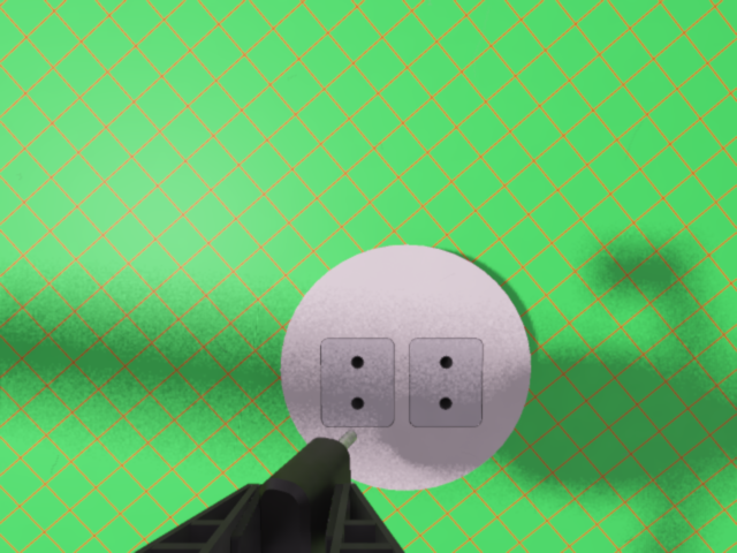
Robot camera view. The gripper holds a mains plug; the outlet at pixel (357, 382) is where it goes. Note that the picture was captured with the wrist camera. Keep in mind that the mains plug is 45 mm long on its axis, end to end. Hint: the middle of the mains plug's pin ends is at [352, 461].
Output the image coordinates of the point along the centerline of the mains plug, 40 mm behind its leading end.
[291, 532]

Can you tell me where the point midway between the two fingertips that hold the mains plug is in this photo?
[301, 511]

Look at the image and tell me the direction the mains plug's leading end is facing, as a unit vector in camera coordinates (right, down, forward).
[0.36, -0.08, 0.93]

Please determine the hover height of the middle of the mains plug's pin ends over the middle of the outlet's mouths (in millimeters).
43.5 mm

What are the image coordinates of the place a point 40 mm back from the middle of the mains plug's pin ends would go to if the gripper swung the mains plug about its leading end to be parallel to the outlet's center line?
[344, 536]

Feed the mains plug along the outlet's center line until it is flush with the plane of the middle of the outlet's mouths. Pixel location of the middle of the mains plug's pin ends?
[357, 413]

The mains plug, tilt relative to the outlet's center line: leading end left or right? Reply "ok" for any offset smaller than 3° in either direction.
Right

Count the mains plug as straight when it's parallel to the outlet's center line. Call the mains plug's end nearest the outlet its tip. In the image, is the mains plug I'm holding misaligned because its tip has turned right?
Yes

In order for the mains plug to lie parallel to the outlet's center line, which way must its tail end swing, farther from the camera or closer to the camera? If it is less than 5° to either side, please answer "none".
none

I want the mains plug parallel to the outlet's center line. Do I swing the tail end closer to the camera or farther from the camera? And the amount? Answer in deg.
Closer, 3°

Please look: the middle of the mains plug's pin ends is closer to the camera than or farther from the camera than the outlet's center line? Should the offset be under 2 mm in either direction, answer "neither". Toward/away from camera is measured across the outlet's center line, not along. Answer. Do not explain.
Farther

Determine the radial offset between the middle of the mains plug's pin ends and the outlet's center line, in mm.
14.2 mm
